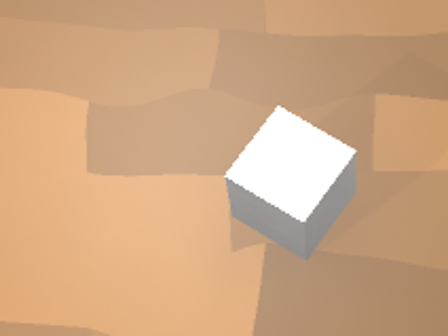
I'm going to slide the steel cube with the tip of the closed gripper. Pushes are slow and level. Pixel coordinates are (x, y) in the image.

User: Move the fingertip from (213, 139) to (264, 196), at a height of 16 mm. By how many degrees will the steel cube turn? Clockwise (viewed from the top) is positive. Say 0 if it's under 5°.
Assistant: -31
